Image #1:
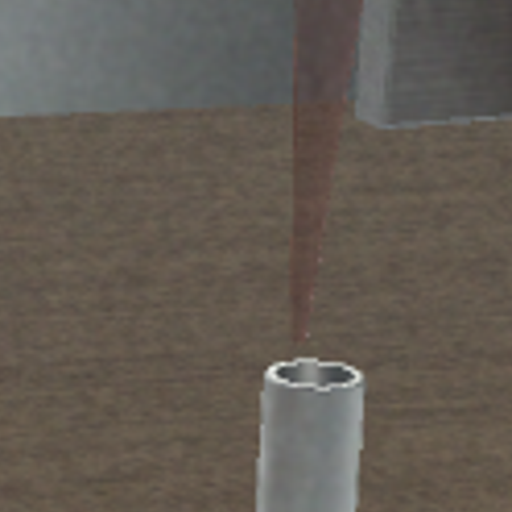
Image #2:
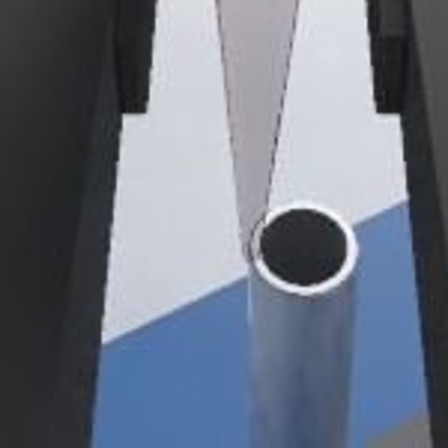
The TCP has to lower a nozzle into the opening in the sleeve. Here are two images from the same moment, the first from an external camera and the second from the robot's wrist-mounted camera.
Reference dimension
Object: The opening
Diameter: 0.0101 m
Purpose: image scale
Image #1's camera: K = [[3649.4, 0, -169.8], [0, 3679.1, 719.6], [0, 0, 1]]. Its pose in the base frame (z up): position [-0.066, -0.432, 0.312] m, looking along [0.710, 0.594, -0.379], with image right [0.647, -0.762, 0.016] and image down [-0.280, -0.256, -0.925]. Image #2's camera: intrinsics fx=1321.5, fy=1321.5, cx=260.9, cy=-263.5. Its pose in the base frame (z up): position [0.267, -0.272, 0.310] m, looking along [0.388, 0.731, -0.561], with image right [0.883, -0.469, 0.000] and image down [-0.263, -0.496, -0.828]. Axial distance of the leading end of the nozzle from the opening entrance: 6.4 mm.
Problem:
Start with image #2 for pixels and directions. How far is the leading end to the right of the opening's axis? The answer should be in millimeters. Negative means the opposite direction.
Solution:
-6
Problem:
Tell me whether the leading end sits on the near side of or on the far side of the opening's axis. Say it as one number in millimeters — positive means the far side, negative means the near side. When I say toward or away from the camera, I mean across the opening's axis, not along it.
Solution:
-6
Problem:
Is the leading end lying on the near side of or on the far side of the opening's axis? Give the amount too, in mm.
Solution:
near side, 6 mm
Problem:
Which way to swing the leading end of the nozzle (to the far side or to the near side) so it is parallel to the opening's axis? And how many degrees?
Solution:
near side, 1 degree
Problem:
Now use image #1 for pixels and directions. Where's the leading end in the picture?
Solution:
(298, 341)
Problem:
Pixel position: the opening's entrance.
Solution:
(314, 374)
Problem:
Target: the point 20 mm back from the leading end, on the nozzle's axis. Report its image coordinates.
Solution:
(312, 182)
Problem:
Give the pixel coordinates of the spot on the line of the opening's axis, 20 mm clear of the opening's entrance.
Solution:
(325, 219)
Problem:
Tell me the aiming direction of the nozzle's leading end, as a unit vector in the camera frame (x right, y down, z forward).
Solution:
[-0.04, 0.92, 0.38]
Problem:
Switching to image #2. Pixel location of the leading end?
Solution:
(251, 256)
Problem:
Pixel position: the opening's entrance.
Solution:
(304, 246)
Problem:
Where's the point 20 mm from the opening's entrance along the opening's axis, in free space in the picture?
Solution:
(307, 129)
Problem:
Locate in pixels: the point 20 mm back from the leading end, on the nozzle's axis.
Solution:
(254, 135)
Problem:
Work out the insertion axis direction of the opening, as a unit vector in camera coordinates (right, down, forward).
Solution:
[0.00, 0.83, 0.56]
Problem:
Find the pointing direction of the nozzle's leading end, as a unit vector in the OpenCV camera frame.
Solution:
[-0.02, 0.82, 0.57]
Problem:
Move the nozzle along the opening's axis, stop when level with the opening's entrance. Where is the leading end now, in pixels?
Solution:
(251, 291)
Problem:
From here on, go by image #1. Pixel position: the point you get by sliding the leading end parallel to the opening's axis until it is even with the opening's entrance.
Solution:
(295, 391)
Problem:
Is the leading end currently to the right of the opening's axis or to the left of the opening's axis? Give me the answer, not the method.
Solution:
left
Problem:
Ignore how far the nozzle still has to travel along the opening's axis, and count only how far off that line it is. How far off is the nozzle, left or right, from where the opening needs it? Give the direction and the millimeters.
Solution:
2 mm left
